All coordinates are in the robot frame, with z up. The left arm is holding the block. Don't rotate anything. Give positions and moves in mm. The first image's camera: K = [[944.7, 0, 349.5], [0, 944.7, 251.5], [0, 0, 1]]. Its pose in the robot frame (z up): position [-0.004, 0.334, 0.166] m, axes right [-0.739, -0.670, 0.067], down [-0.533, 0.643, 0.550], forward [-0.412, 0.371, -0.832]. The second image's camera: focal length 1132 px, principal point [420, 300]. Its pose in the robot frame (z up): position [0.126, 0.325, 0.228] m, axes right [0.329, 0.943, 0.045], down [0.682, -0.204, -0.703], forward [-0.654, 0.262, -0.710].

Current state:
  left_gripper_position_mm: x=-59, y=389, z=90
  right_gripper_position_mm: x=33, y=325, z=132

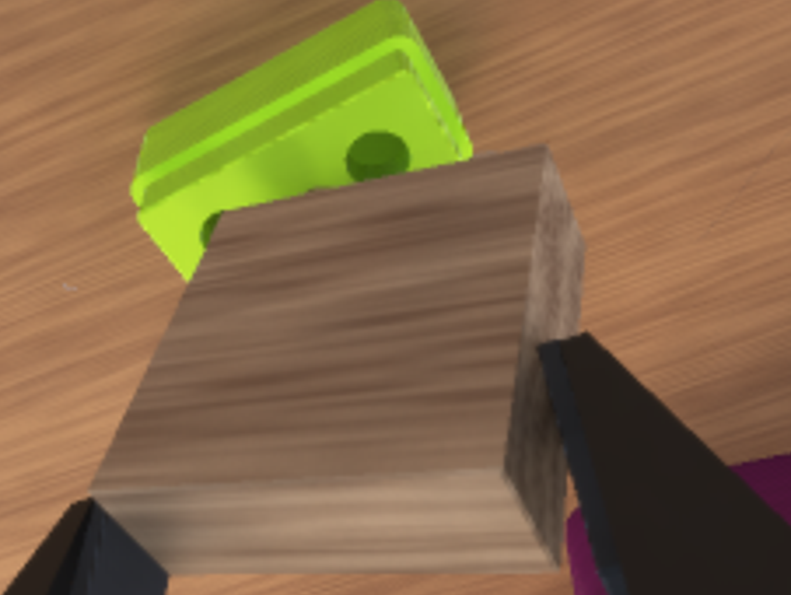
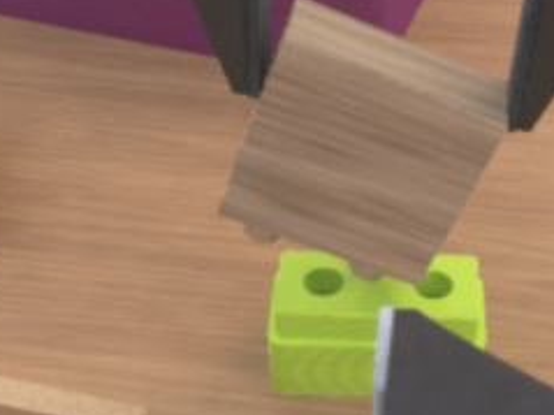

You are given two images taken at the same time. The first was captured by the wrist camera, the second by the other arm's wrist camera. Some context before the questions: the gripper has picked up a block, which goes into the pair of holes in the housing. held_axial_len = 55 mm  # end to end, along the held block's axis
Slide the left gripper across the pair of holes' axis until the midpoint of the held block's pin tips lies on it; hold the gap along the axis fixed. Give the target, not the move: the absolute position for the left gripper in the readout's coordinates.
x=-51, y=403, z=90
